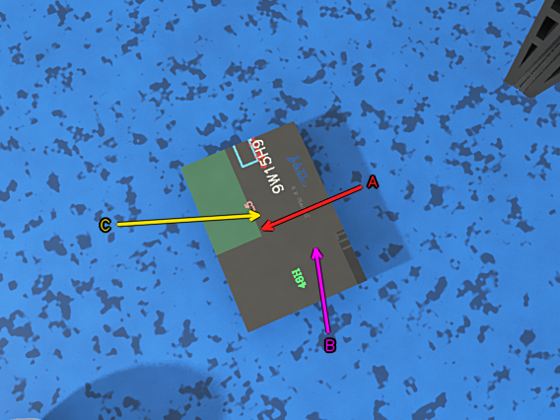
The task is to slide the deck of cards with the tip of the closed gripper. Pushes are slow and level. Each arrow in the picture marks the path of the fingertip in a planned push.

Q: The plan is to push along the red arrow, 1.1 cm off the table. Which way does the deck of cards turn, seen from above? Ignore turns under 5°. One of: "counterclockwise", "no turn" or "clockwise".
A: no turn
